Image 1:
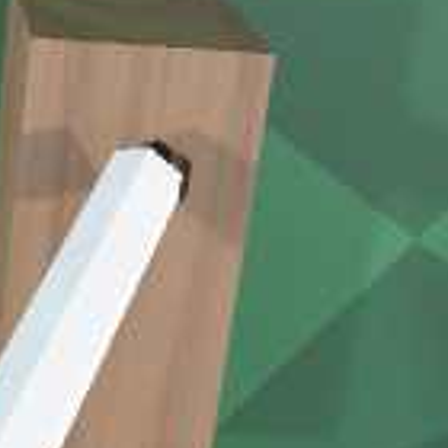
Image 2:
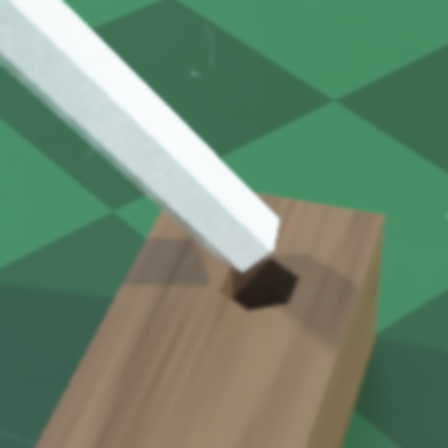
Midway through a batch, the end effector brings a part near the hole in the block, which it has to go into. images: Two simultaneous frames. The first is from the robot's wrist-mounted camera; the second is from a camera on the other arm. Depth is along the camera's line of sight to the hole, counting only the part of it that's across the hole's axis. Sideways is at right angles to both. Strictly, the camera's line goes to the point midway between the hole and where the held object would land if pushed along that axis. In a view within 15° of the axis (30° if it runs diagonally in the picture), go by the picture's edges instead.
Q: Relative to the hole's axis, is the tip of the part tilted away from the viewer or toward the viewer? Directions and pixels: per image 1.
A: Toward
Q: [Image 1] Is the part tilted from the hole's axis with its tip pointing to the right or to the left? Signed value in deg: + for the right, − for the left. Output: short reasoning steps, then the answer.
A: Tip at [145, 175]
30 mm back along its center line: [52, 357]
If it were straight, that would be at [209, 321]
The difference has a component of 162.1 px to the left
At about 9.62 px/mm, that's 162.1 / 9.62 = 16.9 mm
Its rear end leans asin(16.9 / 30) = 34° that way, so its tip points to the right
=> 34
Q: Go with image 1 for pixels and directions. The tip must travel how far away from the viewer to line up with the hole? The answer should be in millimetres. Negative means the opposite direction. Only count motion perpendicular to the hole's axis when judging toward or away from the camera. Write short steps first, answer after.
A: Image 1: tip at [145, 175], hole at [152, 178]
Image 2: tip at [249, 240], hole at [259, 283]
Let g be the gap along the axis, d the offset away from image 1's camera, and s the offset to the right in image 1
s ≈ -0.6 mm
In image 1 it looks -0.6 mm out along the axis: 0.51 g + 0.86 d = -0.6
In image 2 it looks 5.7 mm out along the axis: 0.75 g - 0.65 d + 0.13 s = 5.7
Solving: g = 4.7 mm, d = -3.5 mm
=> 3.5
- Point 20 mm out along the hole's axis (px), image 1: [190, 264]
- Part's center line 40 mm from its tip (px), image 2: [43, 44]
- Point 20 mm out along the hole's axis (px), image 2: [257, 158]
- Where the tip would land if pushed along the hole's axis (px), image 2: [249, 267]
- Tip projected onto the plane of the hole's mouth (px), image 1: [138, 158]
